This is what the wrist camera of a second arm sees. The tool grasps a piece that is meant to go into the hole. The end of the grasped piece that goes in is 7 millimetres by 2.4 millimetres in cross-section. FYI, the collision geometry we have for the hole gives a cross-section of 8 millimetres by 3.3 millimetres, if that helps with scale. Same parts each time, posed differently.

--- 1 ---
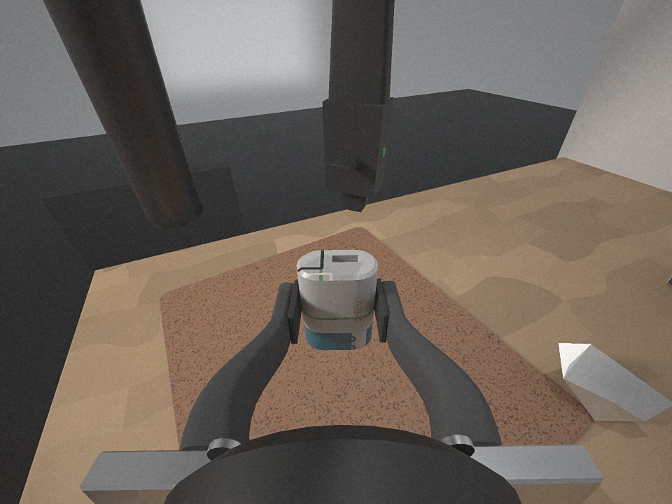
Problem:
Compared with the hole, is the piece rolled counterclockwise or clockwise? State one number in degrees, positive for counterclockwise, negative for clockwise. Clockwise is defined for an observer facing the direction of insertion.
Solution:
-22
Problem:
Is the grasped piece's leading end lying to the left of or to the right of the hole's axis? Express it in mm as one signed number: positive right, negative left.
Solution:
2.3
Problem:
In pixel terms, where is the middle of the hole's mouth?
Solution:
x=345, y=258
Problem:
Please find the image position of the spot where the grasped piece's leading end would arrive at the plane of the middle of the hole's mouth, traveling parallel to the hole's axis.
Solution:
x=352, y=258
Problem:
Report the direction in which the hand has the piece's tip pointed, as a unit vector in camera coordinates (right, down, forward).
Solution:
[0.00, 0.78, 0.63]

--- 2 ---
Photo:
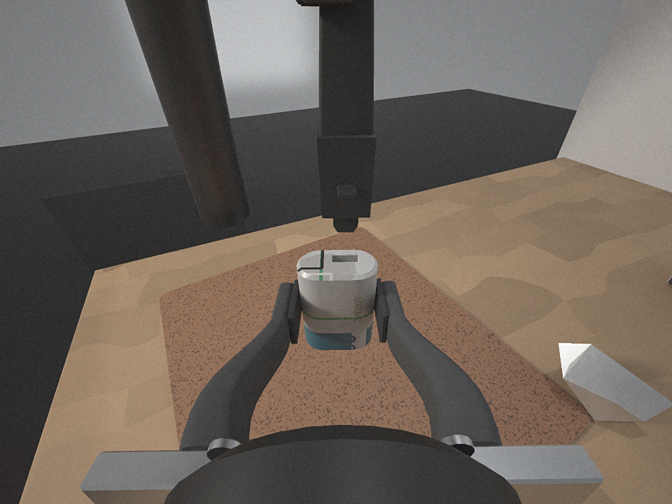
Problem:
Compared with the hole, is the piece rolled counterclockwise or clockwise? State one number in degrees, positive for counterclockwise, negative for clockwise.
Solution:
0
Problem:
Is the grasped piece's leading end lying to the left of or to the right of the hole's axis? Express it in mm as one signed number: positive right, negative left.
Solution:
0.0
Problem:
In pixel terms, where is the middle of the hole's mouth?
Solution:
x=345, y=258
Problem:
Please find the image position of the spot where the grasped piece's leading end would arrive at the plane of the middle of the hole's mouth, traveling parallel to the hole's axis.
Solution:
x=345, y=258
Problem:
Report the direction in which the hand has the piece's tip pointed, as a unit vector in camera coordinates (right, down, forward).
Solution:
[0.02, 0.80, 0.61]

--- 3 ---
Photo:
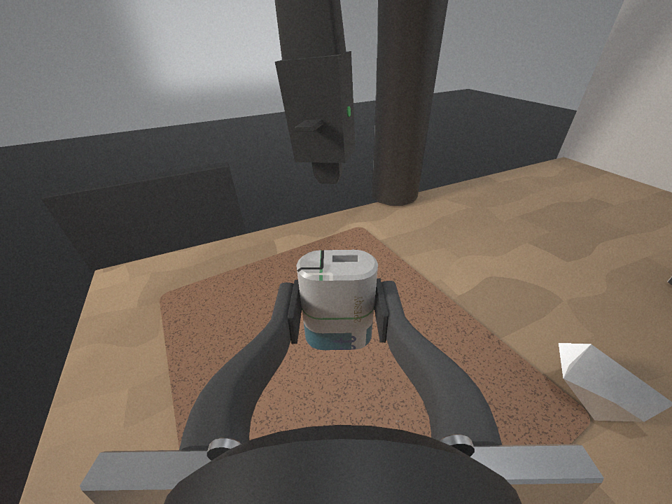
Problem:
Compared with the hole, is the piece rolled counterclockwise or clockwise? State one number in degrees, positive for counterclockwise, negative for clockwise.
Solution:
-18
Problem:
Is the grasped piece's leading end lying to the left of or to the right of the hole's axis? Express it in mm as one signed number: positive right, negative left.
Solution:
-4.3
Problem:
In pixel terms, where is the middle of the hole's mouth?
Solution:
x=345, y=258
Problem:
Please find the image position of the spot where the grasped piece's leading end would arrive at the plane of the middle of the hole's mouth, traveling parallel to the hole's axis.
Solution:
x=331, y=258
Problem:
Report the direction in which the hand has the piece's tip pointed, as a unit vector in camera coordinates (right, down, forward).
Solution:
[0.10, 0.80, 0.59]

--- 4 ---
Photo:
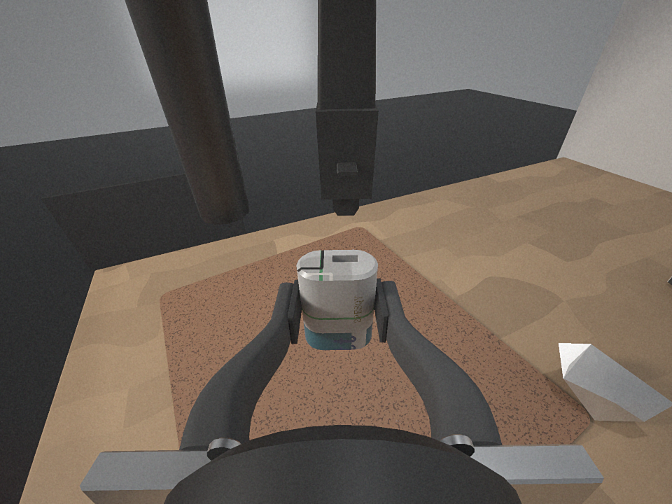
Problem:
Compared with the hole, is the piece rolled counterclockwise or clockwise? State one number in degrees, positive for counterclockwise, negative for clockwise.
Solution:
0
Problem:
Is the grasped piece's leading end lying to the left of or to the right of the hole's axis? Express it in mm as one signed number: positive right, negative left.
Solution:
0.0
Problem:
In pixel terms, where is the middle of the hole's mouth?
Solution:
x=345, y=258
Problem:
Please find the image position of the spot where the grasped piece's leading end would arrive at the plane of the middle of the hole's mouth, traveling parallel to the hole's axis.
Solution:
x=345, y=258
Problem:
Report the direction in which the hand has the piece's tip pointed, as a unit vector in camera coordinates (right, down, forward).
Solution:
[0.02, 0.80, 0.61]

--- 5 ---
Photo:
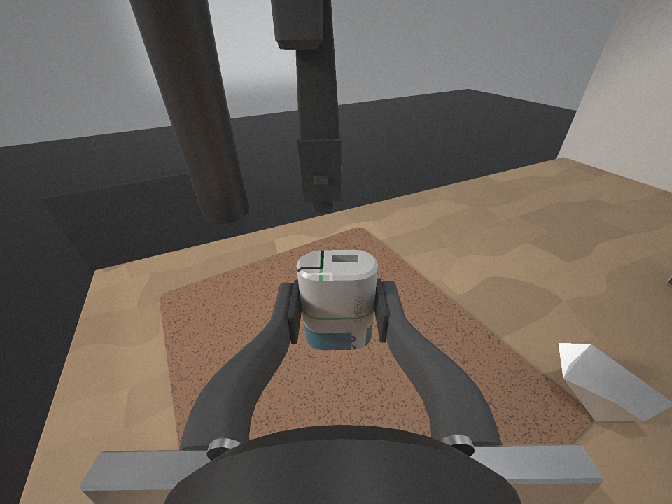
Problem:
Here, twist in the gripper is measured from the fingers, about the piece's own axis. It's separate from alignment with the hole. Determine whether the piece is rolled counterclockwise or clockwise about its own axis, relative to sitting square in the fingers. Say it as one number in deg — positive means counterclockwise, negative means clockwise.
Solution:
0
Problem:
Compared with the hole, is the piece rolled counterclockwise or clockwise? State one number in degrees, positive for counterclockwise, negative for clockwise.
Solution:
0
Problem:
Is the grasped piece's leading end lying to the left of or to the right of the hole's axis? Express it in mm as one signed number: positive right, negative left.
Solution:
-6.9
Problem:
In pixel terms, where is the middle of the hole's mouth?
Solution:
x=345, y=258
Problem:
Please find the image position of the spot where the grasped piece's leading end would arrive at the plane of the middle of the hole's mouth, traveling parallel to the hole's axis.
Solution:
x=324, y=217
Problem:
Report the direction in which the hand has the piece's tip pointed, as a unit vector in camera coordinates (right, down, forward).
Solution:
[0.02, 0.77, 0.64]

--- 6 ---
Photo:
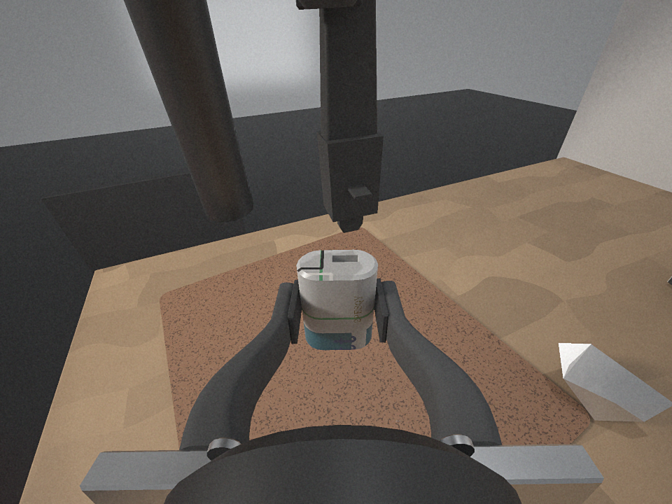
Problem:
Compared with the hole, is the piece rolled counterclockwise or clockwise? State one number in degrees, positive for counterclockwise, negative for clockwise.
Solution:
17
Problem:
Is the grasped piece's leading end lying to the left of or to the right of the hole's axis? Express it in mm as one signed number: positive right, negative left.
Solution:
1.4
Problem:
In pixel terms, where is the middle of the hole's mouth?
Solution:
x=345, y=258
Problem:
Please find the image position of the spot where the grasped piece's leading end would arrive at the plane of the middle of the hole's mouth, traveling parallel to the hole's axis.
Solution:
x=349, y=256
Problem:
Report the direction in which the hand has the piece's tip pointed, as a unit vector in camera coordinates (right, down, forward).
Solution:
[0.04, 0.77, 0.63]

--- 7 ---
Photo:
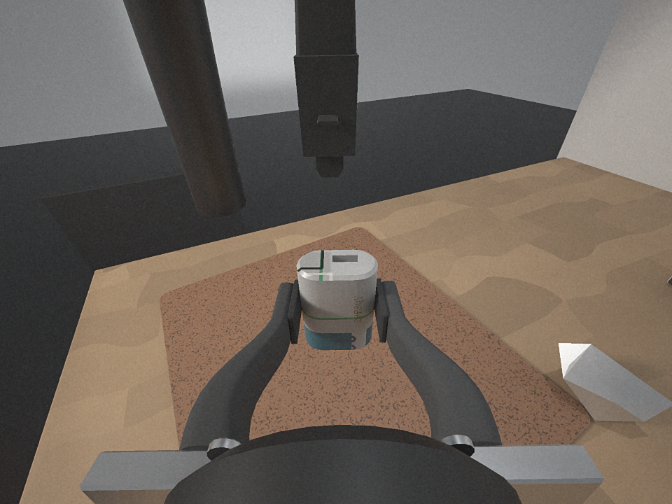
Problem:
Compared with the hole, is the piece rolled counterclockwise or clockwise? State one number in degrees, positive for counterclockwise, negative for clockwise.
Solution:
0
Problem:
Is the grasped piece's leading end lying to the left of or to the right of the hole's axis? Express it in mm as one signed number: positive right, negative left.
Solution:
-4.1
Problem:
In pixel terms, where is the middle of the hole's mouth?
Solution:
x=345, y=258
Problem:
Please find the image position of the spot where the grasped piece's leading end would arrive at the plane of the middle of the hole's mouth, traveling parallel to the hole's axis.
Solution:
x=332, y=250
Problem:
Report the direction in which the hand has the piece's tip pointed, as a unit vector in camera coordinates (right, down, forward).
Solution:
[0.02, 0.80, 0.61]
